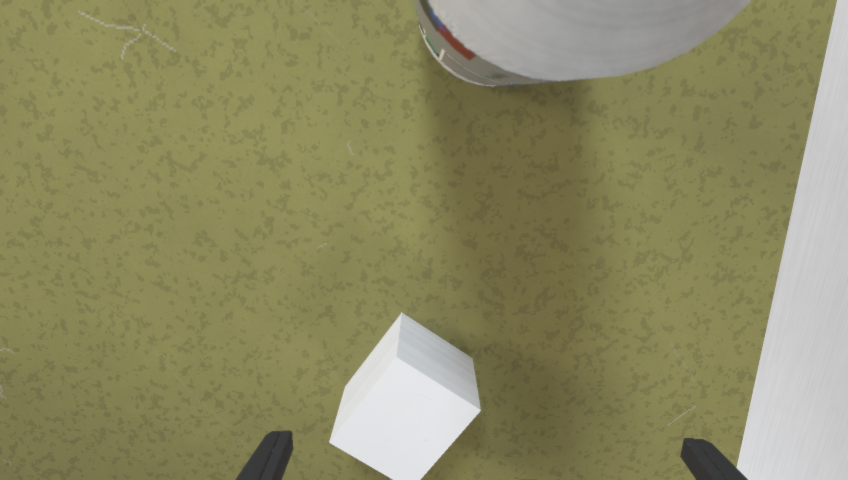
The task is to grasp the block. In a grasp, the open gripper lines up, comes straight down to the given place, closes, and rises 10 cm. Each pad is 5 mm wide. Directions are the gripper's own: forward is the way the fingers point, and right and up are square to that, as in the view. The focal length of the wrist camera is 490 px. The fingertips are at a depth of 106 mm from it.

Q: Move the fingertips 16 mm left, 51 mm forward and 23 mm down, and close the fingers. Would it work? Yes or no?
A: Yes
